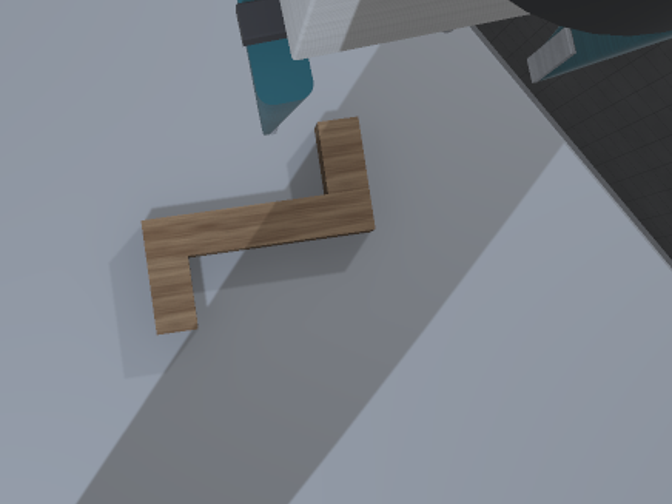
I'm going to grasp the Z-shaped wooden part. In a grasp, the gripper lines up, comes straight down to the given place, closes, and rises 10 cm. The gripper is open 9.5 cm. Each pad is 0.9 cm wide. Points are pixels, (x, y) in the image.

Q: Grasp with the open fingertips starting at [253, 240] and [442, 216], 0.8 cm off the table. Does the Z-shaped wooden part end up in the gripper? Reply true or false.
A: false
